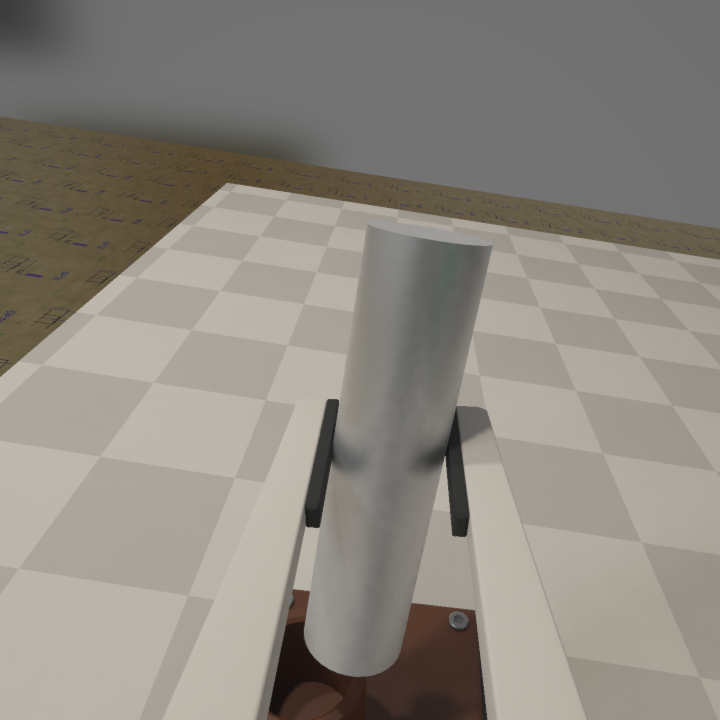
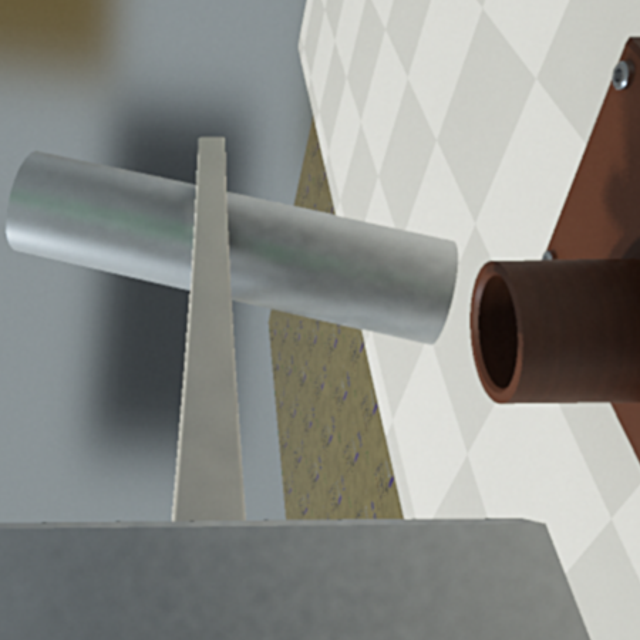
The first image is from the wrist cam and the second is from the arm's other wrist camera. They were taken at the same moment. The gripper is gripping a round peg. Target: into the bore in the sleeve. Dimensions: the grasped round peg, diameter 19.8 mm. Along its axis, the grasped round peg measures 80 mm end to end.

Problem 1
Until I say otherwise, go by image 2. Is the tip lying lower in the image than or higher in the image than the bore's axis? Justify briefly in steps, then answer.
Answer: Tip at (440, 292), bore at (493, 331)
Gap along the axis ≈ 12.2 mm
Pushed straight in, it lands at (507, 291)
Its miss has a component of 39.5 px up in the image
Scale that way ≈ 5.31 px/mm
Offset = 39.5 / 5.31 = 7.4 mm
Answer: higher
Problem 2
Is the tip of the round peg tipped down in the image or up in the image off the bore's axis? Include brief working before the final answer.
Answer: Tip at (440, 292)
50 mm back along its center line: (179, 234)
If it were straight, that would be at (170, 296)
The difference has a component of 62.6 px up in the image
At about 5.3 px/mm, that's 62.6 / 5.3 = 11.8 mm
Its tail end leans asin(11.8 / 50) = 14° that way, so its tip points down in the image
Answer: down
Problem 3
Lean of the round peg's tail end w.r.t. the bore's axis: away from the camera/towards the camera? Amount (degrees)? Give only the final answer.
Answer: 3 degrees away
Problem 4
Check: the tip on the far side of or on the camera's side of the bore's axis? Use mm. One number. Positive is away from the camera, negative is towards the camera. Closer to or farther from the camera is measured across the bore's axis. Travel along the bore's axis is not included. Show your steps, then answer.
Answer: Image 2: tip at (440, 292), bore at (493, 331)
Image 1: tip at (352, 634), bore at (302, 664)
Let g be the gap along the axis, d the offset away from image 2's camera, and s the offset downward in image 2
s ≈ -7.4 mm
In image 2 it looks 8.7 mm out along the axis: 0.94 g + 0.34 d + 0.01 s = 8.7
In image 1 it looks 4.1 mm out along the axis: 0.53 g + 0.72 d - 0.44 s = 4.1
Solving: g = 12.1 mm, d = -7.8 mm
Answer: -7.8
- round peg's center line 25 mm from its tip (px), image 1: (372, 530)
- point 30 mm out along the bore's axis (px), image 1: (296, 569)
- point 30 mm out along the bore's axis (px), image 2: (338, 333)
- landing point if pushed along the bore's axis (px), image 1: (352, 670)
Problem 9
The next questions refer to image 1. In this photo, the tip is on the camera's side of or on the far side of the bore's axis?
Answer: camera's side
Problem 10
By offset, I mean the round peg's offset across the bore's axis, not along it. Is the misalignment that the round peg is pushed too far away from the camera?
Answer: No
